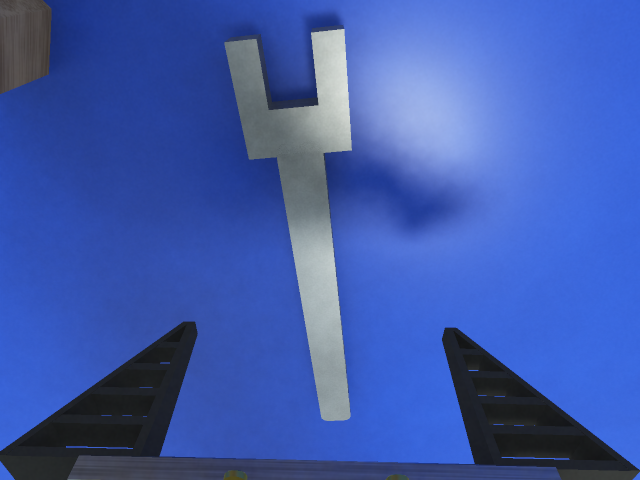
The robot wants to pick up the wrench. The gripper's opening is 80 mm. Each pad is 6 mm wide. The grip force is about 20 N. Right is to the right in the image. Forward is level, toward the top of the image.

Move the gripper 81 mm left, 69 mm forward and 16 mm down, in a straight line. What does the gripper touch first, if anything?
Nothing

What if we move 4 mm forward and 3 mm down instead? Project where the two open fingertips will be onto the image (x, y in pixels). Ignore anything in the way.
(196, 312) and (443, 318)
